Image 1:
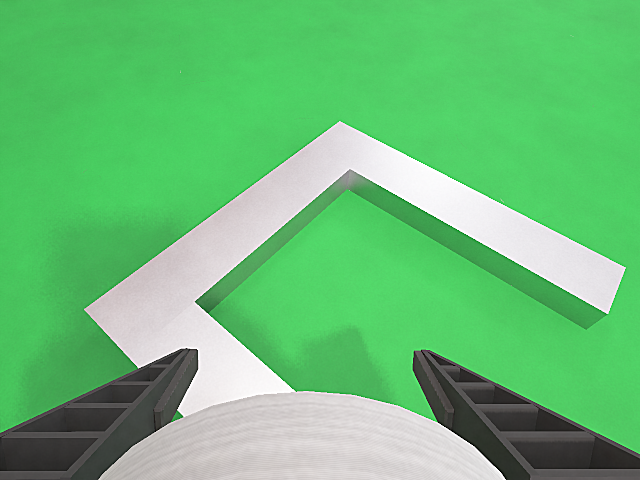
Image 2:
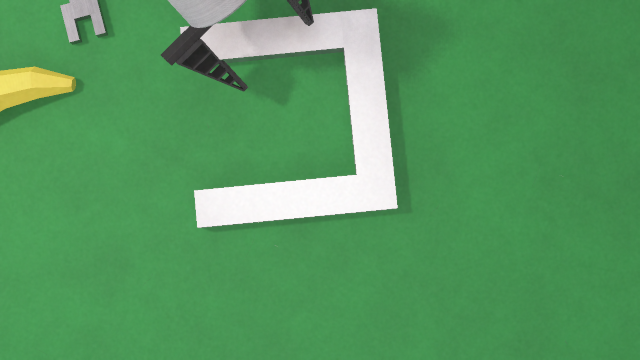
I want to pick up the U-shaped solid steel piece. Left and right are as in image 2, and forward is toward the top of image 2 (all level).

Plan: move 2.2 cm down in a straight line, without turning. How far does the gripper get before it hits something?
About 1.6 cm
